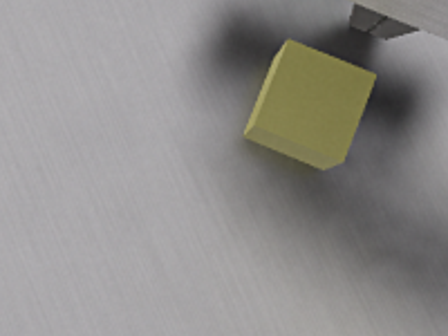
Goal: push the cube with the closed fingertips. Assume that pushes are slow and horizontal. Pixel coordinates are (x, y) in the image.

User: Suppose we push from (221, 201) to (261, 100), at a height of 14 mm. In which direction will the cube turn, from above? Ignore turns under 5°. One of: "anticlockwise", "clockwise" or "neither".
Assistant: clockwise
